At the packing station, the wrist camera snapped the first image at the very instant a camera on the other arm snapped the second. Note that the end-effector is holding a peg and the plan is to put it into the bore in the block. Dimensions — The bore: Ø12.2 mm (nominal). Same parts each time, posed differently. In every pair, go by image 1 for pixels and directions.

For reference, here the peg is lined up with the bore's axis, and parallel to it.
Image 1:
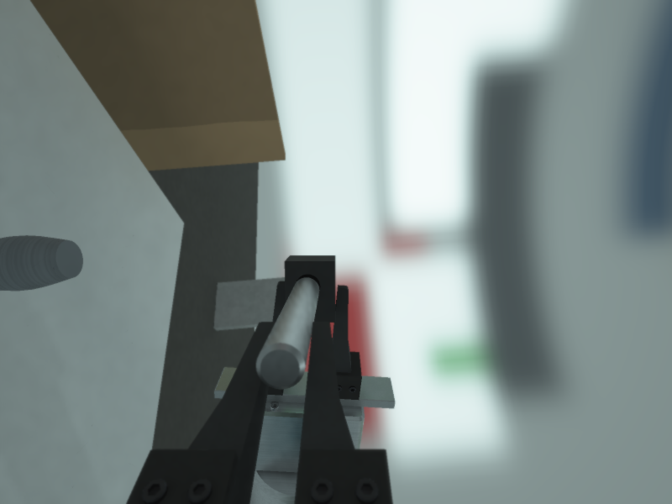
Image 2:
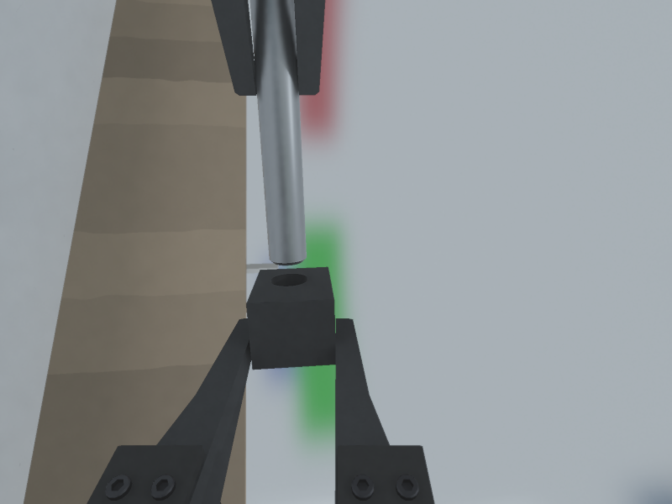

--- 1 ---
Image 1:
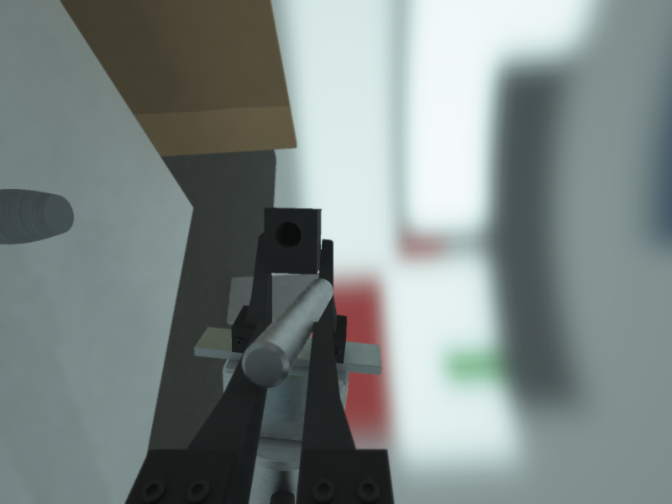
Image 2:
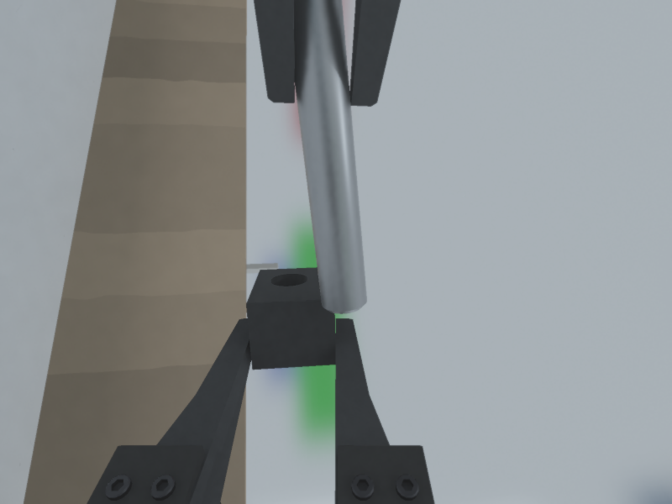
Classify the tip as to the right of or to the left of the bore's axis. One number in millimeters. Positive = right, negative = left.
15.2

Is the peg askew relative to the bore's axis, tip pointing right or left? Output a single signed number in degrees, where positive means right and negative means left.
4.6
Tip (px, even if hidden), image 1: [320, 290]

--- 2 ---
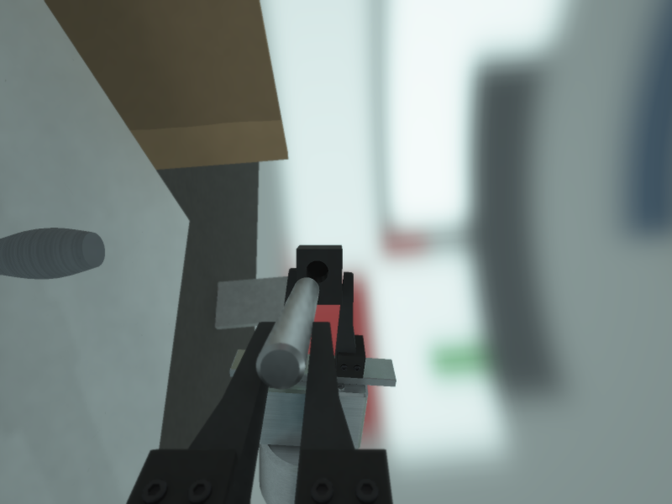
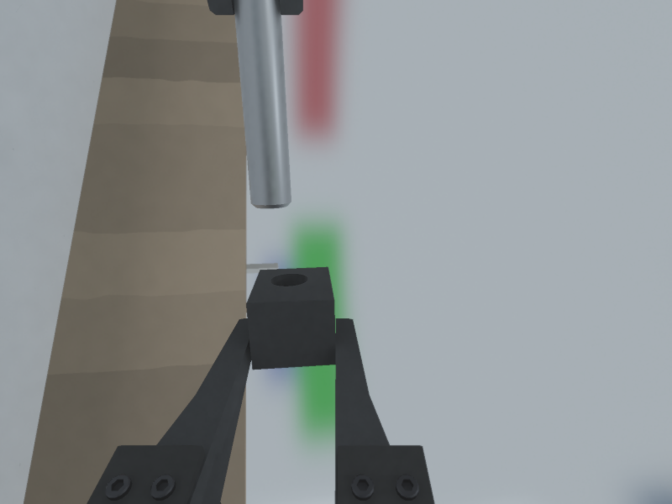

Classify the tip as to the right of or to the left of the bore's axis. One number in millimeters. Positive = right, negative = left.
-3.7

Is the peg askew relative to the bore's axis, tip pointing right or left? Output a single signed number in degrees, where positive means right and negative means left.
0.0
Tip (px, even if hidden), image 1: [306, 289]
